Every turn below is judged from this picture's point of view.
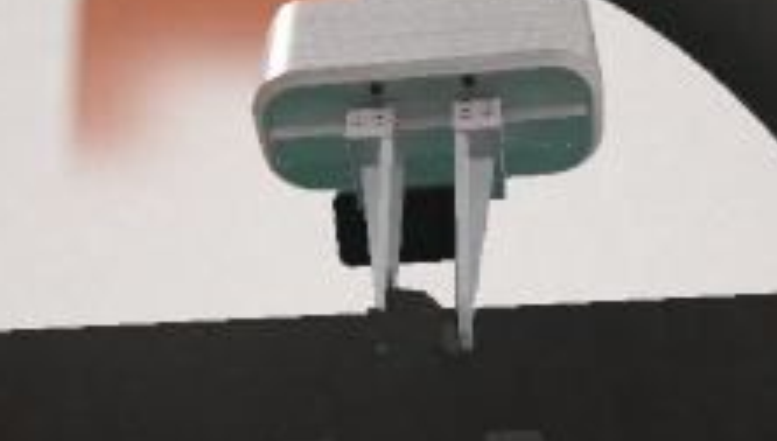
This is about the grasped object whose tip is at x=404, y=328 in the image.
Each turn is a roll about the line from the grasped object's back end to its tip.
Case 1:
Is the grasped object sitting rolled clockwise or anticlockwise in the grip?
clockwise
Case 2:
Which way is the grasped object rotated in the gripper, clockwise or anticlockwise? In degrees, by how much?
11° clockwise
